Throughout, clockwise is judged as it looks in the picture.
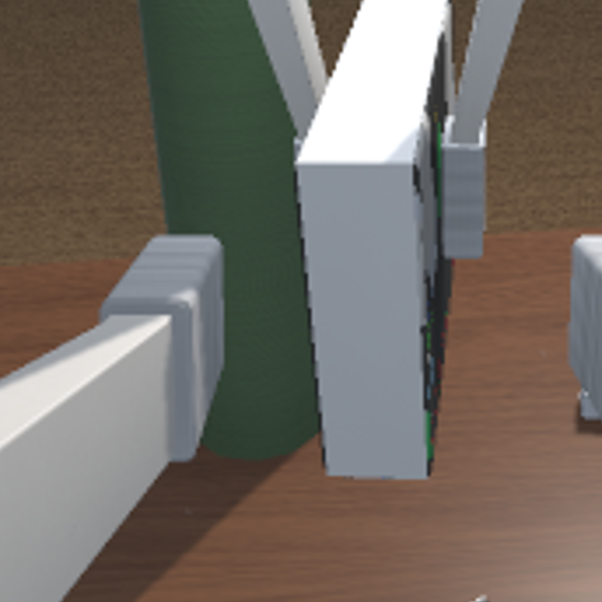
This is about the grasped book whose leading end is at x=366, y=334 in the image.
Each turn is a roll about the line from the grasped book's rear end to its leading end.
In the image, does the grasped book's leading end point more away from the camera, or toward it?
Toward
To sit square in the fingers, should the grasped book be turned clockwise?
Yes
